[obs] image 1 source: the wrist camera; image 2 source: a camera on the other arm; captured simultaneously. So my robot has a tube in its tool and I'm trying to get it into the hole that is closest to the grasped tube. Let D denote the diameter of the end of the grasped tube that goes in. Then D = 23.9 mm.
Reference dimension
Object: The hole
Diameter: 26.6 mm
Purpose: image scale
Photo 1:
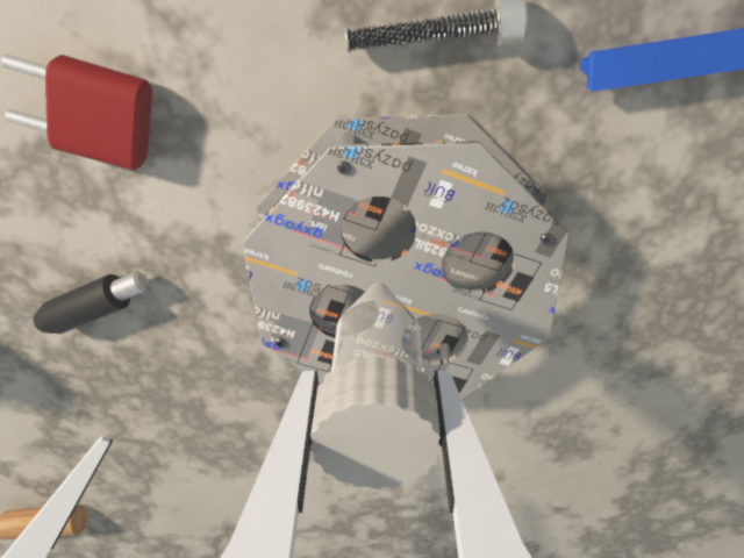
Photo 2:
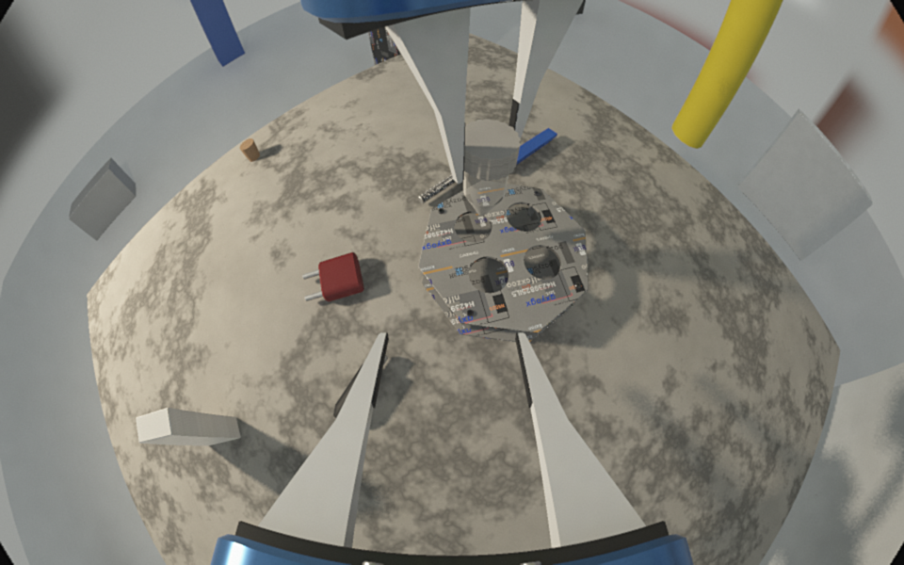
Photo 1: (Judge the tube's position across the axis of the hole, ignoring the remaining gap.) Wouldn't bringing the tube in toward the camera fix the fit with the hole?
Yes
